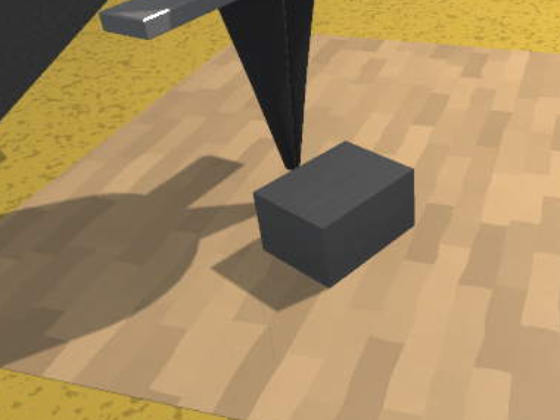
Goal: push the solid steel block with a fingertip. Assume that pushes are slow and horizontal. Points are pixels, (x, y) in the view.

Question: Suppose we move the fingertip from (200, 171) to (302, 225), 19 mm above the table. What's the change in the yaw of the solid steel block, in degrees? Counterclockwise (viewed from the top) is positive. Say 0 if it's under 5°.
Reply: 36
